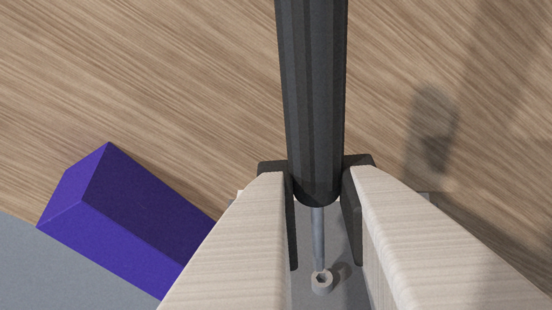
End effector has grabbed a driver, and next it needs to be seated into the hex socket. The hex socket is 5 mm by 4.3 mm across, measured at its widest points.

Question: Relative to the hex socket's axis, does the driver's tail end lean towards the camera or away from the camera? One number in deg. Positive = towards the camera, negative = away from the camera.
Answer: 0
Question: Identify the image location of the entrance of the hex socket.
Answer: x=321, y=277
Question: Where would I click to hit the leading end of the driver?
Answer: x=318, y=267
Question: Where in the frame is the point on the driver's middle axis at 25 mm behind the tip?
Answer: x=317, y=228
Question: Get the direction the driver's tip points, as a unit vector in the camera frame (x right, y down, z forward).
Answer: [0.08, 0.71, 0.70]
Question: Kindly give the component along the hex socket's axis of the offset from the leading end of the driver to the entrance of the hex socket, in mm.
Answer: 7.4
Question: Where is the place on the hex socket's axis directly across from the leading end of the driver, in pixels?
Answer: x=321, y=267
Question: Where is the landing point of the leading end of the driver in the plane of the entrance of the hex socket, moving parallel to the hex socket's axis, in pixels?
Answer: x=319, y=278
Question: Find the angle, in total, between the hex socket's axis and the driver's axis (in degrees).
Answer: 0
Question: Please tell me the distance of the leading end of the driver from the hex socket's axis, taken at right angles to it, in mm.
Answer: 1.1
